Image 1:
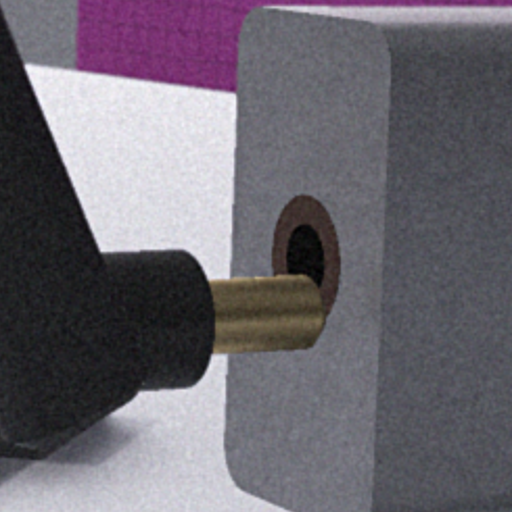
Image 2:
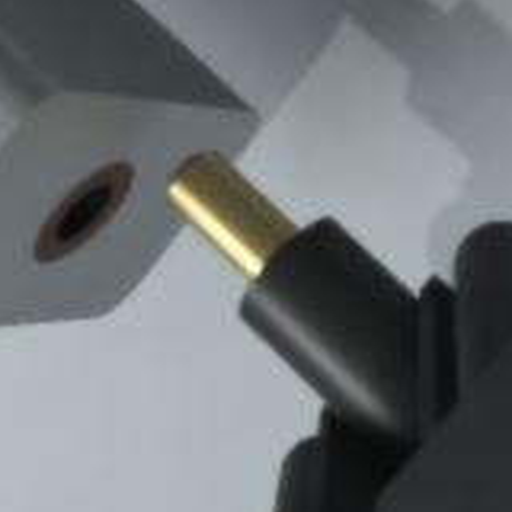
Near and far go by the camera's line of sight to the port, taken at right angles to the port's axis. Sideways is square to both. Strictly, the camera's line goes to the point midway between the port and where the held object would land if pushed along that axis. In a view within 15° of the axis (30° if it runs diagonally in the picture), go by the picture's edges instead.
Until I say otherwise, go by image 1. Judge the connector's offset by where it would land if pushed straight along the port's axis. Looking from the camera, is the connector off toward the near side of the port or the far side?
Near side

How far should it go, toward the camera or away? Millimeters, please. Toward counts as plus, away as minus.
-7 mm

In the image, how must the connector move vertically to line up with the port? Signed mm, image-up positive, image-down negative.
+4 mm
